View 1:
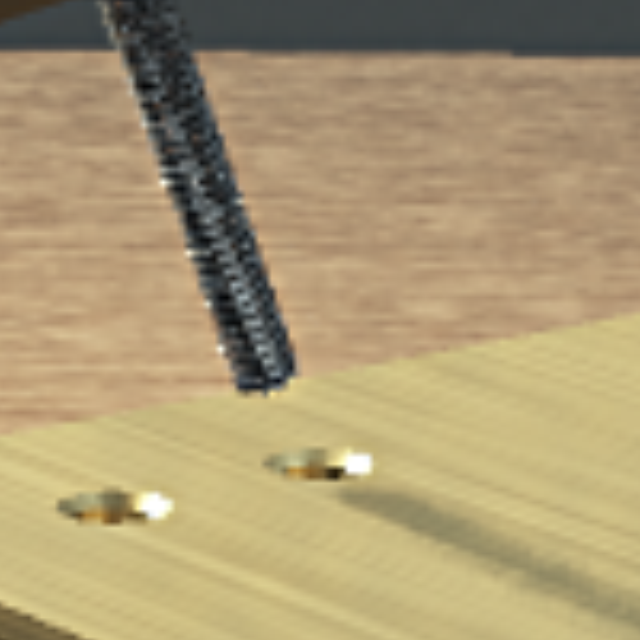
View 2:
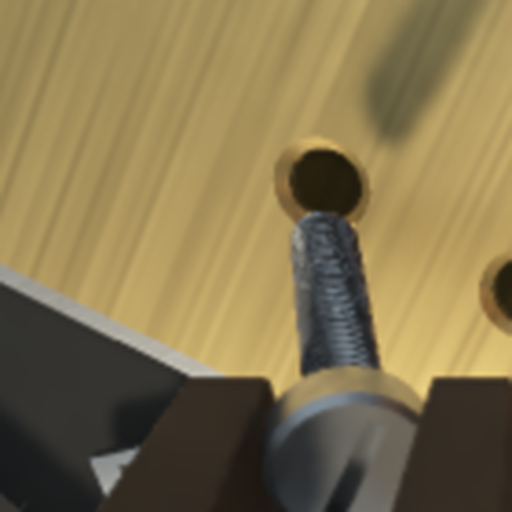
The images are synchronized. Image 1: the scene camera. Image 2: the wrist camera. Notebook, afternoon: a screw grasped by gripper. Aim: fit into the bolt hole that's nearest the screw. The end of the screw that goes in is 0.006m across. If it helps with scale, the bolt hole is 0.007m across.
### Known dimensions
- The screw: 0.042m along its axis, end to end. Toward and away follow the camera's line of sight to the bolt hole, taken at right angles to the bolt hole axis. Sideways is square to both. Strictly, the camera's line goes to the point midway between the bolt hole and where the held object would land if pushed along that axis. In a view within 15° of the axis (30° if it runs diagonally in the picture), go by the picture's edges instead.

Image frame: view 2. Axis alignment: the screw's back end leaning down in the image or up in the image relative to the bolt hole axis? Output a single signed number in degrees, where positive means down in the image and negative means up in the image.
+18
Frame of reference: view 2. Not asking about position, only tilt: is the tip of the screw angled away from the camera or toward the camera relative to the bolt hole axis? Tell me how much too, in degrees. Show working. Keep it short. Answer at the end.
Tip at [324, 240]
30 mm back along its center line: [343, 388]
If it were straight, that would be at [185, 333]
The difference has a component of 80.4 px toward the camera
At about 12.79 px/mm, that's 80.4 / 12.79 = 6.3 mm
Its back end leans asin(6.3 / 30) = 12° that way, so its tip points away from the camera
Final answer: away, 12 deg
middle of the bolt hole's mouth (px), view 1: [318, 463]
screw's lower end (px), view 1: [267, 379]
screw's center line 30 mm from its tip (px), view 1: [156, 54]
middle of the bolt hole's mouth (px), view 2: [321, 186]
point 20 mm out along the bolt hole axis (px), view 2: [241, 230]
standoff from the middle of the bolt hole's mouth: 7.4 mm
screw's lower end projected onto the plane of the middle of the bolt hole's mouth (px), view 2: [349, 223]
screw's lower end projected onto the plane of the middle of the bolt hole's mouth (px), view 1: [269, 465]
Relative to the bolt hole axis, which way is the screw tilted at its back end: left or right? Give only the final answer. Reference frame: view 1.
left
